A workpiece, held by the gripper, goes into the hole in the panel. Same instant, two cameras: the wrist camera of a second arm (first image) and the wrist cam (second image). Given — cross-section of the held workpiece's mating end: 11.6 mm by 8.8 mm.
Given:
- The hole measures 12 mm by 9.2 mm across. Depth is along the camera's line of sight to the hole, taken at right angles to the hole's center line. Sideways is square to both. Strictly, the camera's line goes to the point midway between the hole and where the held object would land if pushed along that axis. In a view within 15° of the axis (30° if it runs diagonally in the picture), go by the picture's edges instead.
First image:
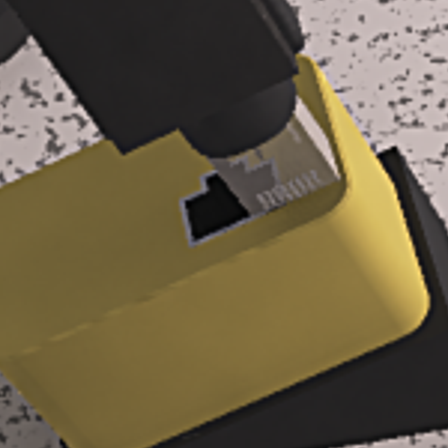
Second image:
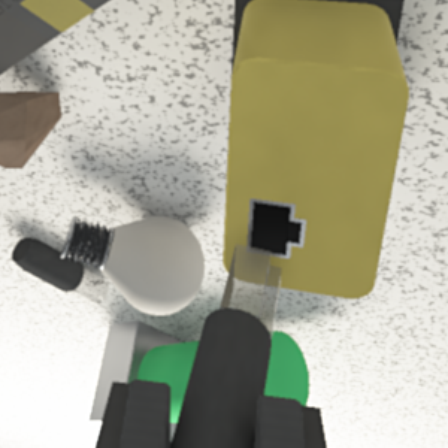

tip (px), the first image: (290, 178)
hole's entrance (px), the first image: (232, 202)
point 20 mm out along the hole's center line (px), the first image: (162, 105)
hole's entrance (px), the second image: (270, 228)
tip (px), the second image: (251, 269)
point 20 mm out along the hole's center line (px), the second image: (264, 318)
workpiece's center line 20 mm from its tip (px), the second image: (231, 362)
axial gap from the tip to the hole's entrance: 2.5 mm
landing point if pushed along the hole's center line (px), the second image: (252, 259)
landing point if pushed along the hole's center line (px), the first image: (298, 190)
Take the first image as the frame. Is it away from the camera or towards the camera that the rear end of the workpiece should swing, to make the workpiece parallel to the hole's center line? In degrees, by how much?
5° away
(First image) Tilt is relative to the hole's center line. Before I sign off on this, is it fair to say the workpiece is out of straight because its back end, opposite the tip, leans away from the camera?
No
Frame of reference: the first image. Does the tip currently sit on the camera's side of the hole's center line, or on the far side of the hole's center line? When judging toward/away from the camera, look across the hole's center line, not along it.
camera's side
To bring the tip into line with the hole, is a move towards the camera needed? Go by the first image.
no
